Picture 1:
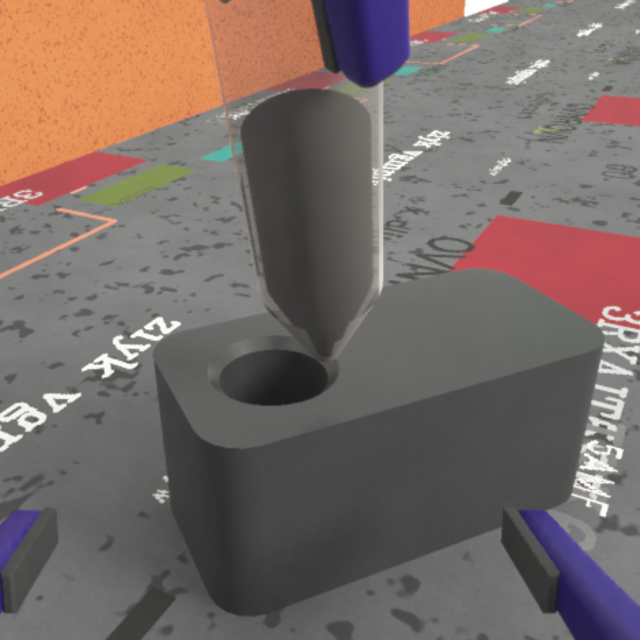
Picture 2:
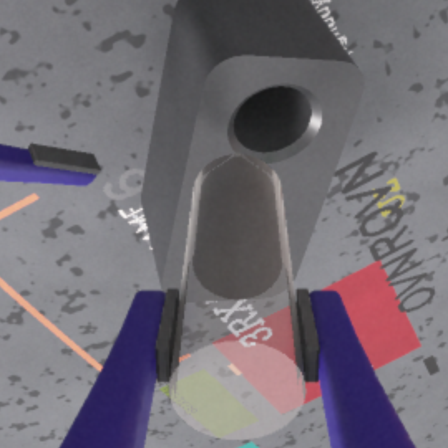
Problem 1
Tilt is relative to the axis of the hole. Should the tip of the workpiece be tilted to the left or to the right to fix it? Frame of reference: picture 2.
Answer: The tip should be tilted to the left.
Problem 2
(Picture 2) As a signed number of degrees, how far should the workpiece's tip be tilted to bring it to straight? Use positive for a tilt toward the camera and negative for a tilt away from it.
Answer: +20.1°
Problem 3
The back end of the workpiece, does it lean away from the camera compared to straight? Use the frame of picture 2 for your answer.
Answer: No
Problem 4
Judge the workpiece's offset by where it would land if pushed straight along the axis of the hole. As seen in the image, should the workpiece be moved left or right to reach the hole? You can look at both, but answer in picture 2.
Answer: Right
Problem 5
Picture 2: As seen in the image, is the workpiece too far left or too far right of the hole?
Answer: Too far left
